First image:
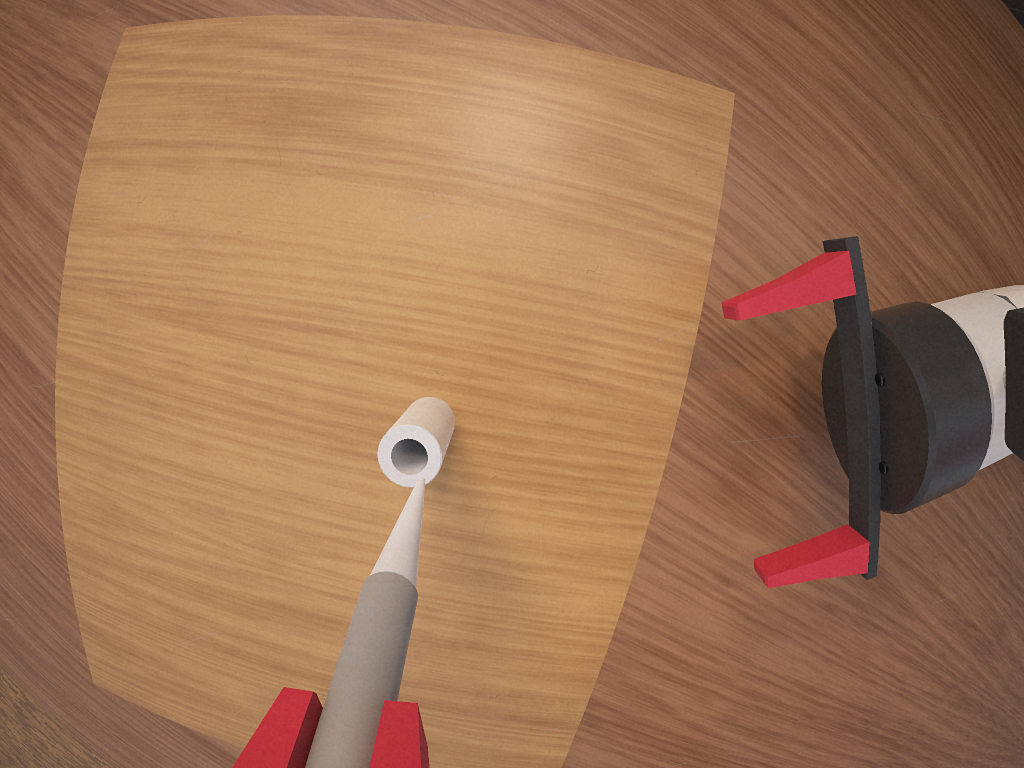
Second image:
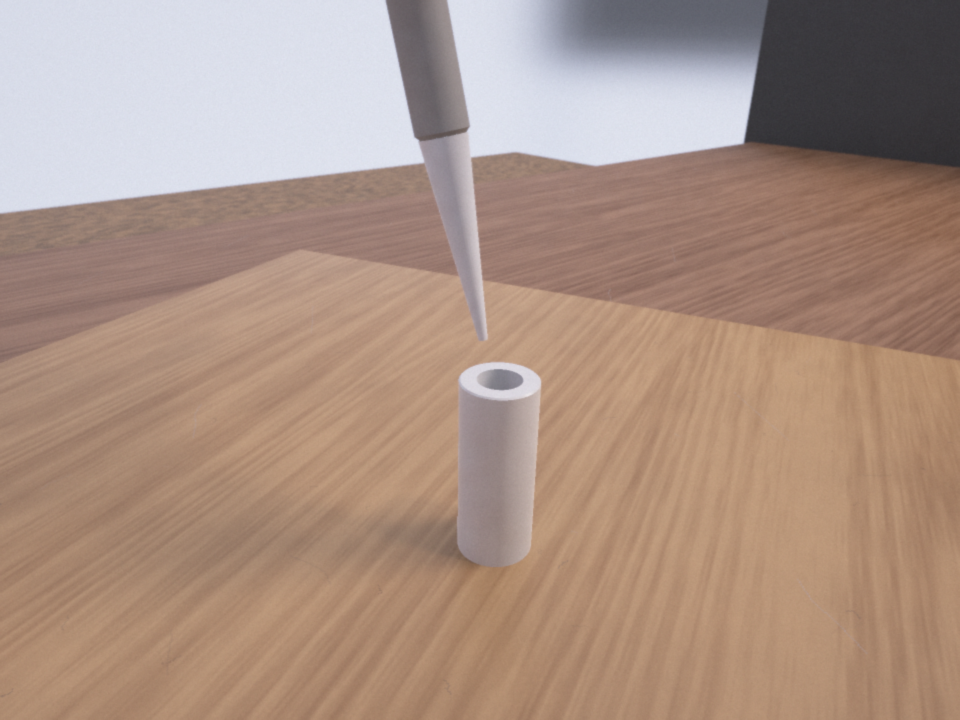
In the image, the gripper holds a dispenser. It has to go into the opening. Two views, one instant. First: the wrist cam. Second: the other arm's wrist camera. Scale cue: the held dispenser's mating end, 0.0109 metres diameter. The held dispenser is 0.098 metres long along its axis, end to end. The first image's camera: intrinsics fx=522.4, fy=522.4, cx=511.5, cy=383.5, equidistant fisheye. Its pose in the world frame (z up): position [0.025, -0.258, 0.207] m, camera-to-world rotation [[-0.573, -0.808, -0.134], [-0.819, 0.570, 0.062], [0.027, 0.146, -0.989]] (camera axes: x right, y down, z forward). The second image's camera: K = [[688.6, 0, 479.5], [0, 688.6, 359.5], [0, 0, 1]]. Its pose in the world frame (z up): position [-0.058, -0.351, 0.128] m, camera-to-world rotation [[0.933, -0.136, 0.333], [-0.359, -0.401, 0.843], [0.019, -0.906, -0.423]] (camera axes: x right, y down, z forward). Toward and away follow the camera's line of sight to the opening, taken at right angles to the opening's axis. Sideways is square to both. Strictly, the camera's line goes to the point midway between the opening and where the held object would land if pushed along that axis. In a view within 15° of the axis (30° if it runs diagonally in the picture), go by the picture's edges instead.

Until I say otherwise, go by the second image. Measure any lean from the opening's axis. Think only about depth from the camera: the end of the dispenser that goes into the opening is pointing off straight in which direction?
Toward the camera
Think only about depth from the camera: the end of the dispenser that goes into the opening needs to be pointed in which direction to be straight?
Away from the camera
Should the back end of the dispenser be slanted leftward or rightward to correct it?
It should be slanted rightward.
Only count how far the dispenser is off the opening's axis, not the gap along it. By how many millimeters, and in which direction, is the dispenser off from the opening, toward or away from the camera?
4.9 mm toward the camera
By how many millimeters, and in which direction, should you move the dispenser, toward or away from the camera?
4.9 mm away from the camera
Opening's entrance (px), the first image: [409, 456]
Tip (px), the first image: [422, 480]
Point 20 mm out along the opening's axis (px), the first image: [397, 477]
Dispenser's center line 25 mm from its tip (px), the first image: [407, 531]
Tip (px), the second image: [483, 339]
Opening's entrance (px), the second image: [499, 379]
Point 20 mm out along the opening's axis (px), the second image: [502, 304]
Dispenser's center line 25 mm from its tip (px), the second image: [462, 235]
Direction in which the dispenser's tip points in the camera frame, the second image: [0.18, 0.92, 0.34]
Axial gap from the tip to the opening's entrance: 12.8 mm
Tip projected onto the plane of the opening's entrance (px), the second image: [482, 387]
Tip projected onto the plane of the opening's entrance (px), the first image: [427, 466]
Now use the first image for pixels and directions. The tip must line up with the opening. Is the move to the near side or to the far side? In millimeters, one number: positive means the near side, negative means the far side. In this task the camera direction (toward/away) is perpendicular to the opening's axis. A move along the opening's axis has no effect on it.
+0.2
